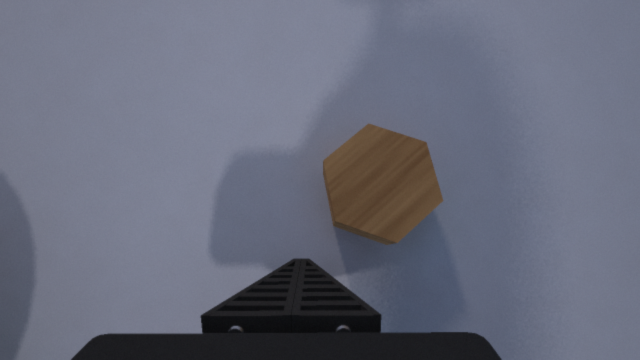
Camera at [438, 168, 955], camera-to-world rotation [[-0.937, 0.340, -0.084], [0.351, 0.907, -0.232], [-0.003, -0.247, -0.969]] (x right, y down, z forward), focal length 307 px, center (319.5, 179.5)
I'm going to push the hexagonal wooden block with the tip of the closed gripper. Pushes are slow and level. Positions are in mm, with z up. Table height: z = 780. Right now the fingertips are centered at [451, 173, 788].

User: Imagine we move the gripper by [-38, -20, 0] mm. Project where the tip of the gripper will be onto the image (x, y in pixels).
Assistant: [355, 213]

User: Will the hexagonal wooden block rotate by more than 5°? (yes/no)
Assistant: no
